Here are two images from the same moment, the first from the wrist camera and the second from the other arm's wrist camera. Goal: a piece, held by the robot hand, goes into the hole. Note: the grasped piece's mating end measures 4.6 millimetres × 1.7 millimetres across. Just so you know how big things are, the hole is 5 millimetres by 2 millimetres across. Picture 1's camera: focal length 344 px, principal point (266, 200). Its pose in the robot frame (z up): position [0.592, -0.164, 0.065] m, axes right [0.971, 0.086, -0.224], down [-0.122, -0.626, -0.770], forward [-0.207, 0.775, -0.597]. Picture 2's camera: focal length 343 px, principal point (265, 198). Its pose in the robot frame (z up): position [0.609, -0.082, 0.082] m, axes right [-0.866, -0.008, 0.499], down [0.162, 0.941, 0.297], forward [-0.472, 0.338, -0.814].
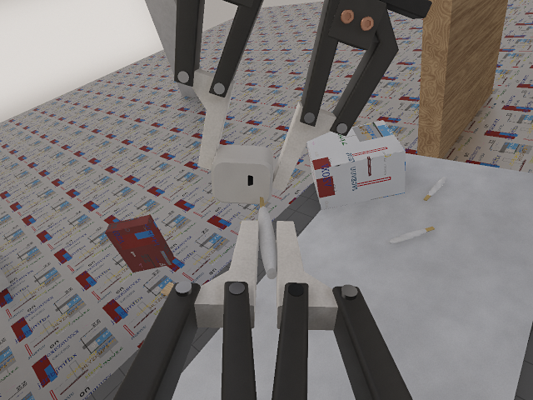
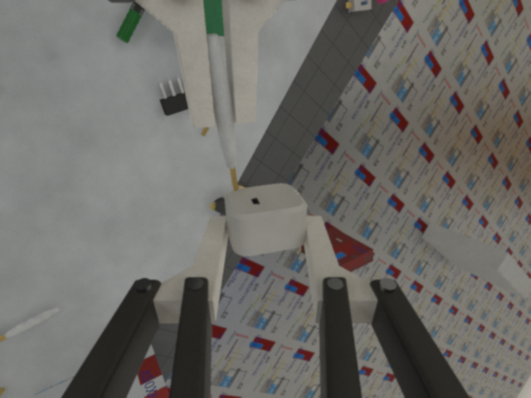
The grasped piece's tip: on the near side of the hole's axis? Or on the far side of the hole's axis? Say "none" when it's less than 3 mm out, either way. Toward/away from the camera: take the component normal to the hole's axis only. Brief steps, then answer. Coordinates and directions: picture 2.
Picture 2: leading end at (235, 188), hole at (255, 201)
Picture 1: leading end at (261, 201), hole at (250, 180)
Let g be the gap along the axis, d the offset away from picture 2's camera, and s the offset to the right in picture 2
s ≈ -6.9 mm
In picture 2 it looks 5.2 mm out along the axis: 0.89 g + 0.46 d + 0.01 s = 5.2
In picture 1 it looks 8.7 mm out along the axis: 0.49 g + 0.87 d - 0.09 s = 8.7
Solving: g = 1.6 mm, d = 8.4 mm
Final answer: far side
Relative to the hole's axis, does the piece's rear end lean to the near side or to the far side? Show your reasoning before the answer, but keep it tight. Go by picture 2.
If it were straight, the piece would be seen about 65° from end-on
It's seen about 58° from end-on
Its rear end leans 65 - 58 = 7° to the near side, so its leading end points to the far side
Final answer: near side
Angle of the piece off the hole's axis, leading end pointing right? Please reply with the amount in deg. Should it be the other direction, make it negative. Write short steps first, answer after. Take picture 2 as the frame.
Leading end at (235, 188)
50 mm back along its center line: (212, 43)
If it were straight, that would be at (224, 39)
The difference has a component of 11.0 px left
At about 3.39 px/mm, that's 11.0 / 3.39 = 3.2 mm
Its rear end leans asin(3.2 / 50) = 4° that way, so its leading end points right
Final answer: +4
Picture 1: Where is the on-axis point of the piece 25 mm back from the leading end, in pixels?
(265, 229)
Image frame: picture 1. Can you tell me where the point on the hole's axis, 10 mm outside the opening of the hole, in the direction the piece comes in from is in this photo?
(249, 192)
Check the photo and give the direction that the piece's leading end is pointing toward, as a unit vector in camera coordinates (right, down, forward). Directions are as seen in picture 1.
[-0.08, -0.44, 0.89]
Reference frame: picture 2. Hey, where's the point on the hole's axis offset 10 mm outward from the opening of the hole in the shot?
(254, 175)
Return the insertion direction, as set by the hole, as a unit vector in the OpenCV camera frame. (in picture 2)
[0.03, 0.89, 0.46]
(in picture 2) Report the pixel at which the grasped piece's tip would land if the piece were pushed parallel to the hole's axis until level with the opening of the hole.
(235, 192)
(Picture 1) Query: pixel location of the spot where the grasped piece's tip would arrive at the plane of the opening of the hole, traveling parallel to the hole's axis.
(261, 199)
